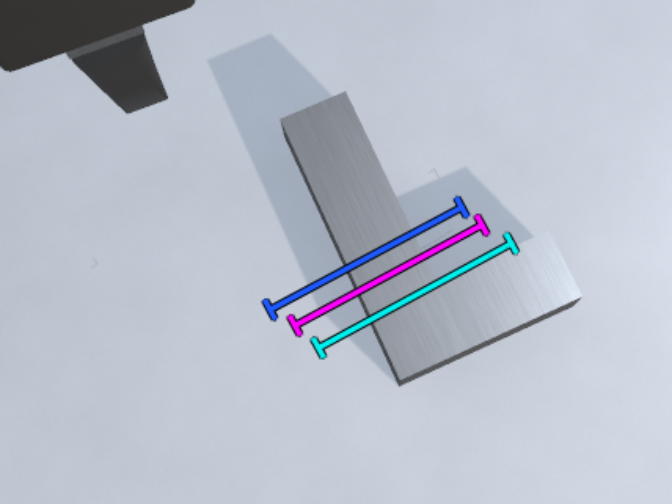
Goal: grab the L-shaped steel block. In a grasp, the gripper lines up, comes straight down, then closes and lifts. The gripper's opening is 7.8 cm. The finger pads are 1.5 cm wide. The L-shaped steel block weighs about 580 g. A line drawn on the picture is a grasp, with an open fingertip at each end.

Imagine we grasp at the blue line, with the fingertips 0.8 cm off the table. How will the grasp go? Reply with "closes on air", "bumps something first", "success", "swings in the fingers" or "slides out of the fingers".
success
